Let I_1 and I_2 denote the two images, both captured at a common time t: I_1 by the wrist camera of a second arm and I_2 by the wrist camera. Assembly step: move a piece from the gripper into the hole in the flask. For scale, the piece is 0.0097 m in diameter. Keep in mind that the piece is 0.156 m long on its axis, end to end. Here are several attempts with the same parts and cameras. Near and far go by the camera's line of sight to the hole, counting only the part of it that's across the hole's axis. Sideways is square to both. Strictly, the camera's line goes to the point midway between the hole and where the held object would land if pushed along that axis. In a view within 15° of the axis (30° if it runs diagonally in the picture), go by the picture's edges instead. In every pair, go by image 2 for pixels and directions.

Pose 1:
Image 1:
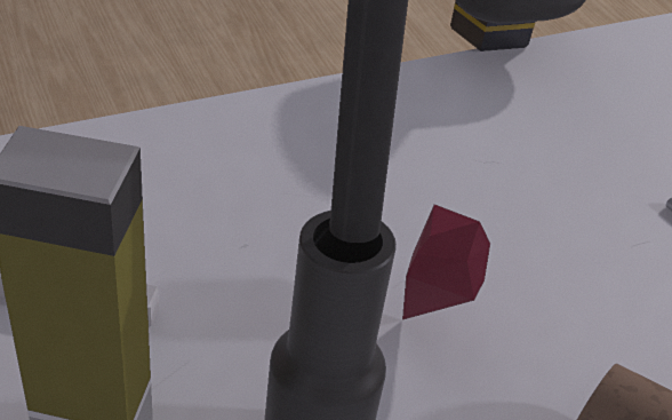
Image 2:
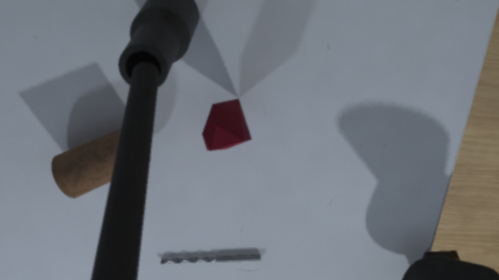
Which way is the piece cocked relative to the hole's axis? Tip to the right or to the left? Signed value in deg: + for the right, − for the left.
-7
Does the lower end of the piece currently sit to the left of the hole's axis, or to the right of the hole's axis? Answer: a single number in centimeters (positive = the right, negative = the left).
0.19
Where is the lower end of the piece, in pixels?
(145,74)
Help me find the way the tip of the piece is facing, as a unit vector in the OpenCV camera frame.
[-0.13, -0.52, 0.85]

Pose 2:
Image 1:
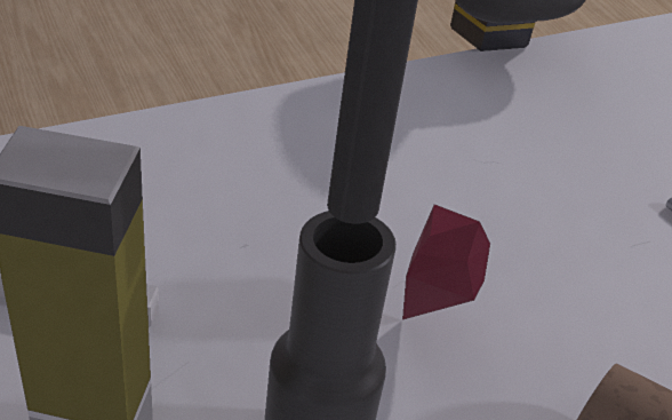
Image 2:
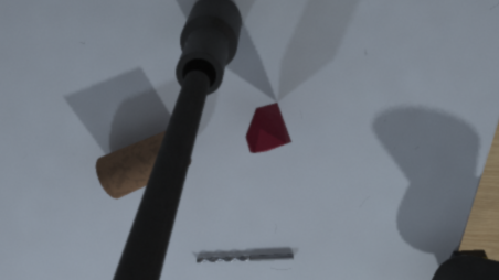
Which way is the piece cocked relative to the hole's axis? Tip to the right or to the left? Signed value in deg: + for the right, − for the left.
0
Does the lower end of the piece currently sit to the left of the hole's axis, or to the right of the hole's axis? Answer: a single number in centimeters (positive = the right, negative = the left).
0.00
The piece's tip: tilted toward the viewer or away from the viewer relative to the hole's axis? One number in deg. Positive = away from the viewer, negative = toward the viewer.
0
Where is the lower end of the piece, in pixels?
(196,82)
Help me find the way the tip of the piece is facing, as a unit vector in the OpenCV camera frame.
[0.00, -0.50, 0.87]

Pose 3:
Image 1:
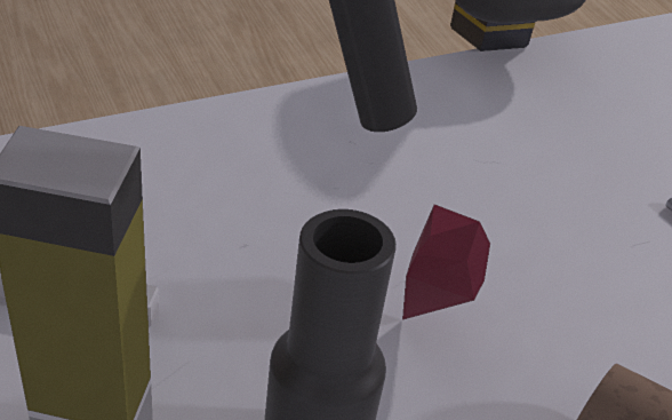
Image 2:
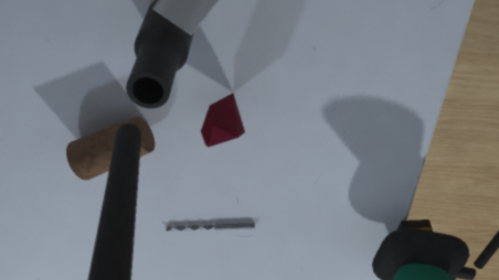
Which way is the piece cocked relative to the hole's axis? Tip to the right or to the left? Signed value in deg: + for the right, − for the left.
-4
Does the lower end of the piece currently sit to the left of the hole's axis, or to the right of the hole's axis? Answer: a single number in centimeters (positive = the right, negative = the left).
-0.16
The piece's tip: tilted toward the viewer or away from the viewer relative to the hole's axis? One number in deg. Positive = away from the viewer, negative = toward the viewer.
19
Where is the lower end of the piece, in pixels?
(128,135)
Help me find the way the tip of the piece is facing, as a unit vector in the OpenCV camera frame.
[-0.19, -0.36, 0.92]

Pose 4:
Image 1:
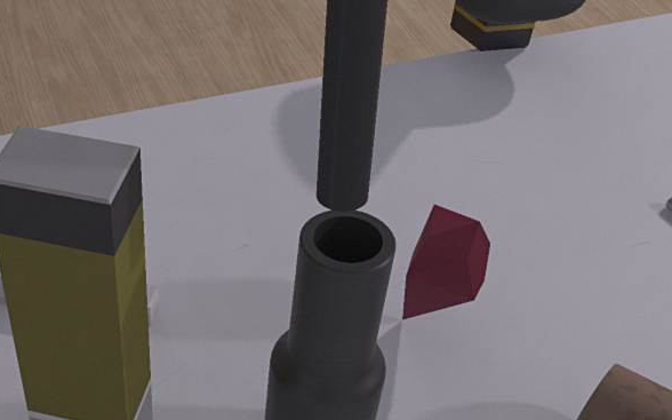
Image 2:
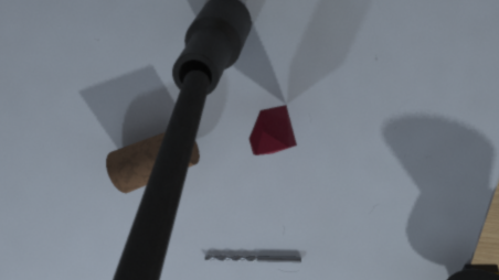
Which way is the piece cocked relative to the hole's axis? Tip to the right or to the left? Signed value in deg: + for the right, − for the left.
-4
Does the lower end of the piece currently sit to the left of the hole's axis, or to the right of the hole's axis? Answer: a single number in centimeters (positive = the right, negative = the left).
0.18
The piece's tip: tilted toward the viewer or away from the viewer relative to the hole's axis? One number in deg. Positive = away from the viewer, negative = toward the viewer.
3
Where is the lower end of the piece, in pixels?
(196,82)
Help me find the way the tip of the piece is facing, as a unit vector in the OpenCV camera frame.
[0.00, -0.50, 0.87]
